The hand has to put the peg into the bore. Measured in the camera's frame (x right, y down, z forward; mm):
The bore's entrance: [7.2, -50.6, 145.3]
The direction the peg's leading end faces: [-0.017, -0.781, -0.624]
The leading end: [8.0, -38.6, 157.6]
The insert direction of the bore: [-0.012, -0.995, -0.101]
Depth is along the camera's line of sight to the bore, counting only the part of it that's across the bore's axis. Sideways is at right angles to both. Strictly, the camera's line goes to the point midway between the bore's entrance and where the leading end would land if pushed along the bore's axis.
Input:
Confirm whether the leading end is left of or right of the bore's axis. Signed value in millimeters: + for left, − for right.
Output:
-0.1

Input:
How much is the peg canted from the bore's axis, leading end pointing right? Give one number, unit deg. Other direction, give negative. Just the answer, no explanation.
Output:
1

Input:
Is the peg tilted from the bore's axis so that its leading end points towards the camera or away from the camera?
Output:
Towards

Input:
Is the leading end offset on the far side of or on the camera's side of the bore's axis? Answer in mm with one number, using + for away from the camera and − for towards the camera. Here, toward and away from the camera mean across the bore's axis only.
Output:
11.0
